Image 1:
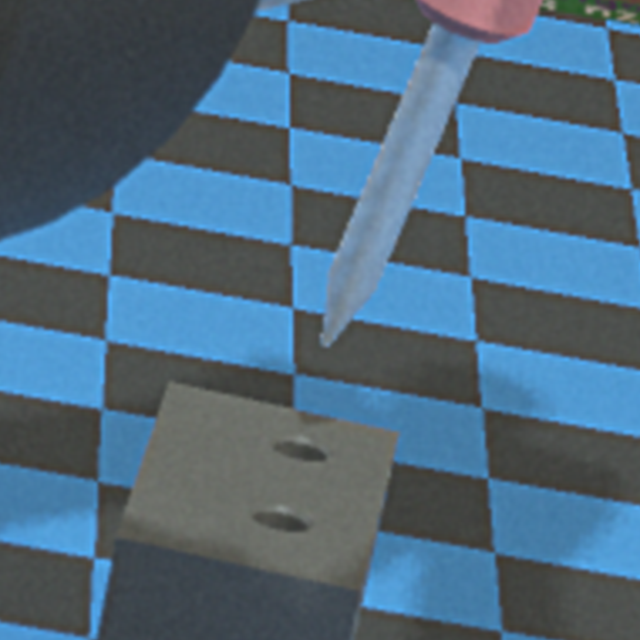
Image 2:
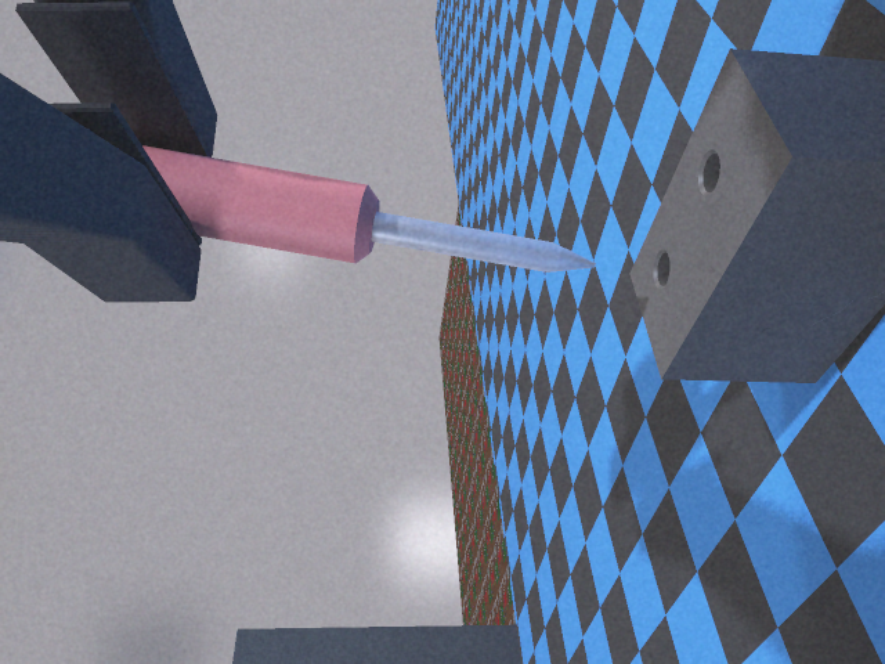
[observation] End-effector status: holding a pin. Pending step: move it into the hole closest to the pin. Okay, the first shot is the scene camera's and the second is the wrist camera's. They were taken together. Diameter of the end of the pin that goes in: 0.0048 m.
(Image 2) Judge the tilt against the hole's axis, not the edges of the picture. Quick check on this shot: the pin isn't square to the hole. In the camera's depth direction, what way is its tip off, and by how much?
Toward the camera, 7°

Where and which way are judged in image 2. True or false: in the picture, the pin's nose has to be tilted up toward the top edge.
True
